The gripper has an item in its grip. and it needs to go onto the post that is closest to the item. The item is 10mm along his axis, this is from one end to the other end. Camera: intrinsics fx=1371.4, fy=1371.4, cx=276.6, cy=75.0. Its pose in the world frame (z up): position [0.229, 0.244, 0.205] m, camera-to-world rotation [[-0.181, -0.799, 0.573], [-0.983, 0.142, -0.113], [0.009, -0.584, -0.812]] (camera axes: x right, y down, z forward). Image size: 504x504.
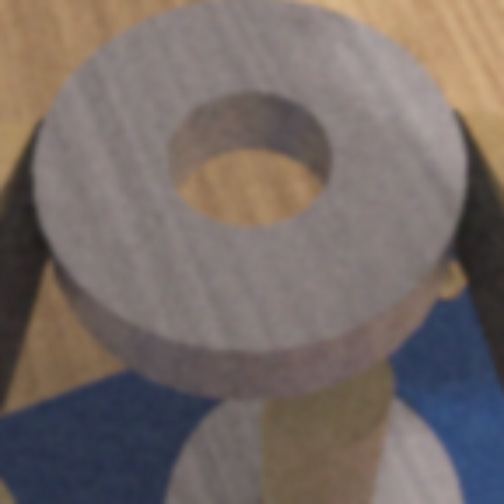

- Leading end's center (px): (251,213)
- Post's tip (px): (327,383)
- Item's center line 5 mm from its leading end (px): (250,184)
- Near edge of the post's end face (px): (325,448)
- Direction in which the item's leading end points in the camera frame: [0.00, 0.63, 0.78]
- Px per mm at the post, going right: 9.3
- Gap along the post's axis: 22 mm
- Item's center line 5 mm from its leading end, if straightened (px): (251,187)
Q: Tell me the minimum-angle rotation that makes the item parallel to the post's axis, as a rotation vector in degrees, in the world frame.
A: [0, -3, 0]
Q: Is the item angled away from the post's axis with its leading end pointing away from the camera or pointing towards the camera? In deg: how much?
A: 3° towards
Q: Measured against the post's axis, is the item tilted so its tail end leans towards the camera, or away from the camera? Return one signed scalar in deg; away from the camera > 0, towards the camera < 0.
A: +3
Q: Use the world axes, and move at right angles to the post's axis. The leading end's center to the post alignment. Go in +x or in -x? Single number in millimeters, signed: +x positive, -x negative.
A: -9
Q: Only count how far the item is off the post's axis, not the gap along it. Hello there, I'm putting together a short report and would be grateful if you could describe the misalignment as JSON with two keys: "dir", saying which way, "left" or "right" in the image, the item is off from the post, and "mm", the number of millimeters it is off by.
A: {"dir": "left", "mm": 8}
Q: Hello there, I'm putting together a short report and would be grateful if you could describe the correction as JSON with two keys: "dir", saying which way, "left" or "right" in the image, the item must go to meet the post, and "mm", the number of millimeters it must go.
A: {"dir": "right", "mm": 8}
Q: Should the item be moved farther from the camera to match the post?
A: No
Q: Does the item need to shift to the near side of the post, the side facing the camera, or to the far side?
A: near
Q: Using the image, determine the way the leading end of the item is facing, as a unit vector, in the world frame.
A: [-0.05, 0.00, -1.00]
